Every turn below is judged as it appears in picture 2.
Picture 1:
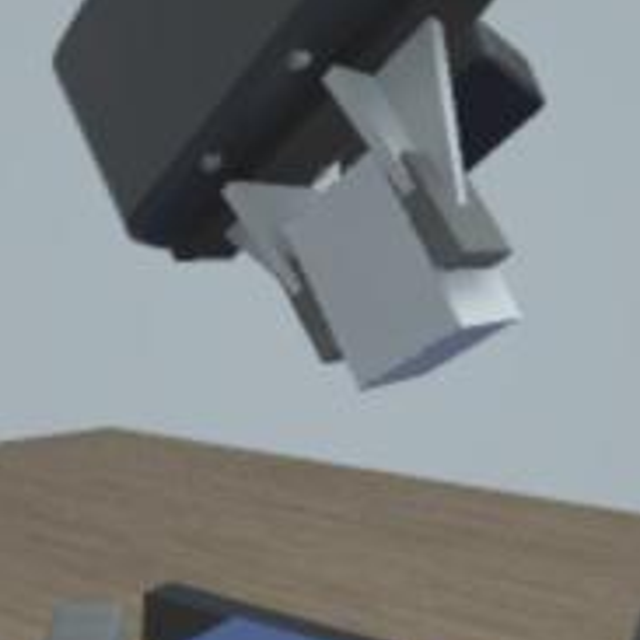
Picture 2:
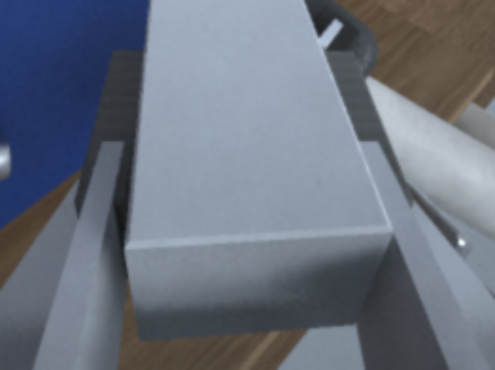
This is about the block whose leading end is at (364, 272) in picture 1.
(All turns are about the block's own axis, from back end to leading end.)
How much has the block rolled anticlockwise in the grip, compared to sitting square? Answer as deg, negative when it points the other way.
3

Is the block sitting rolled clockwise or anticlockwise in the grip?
anticlockwise
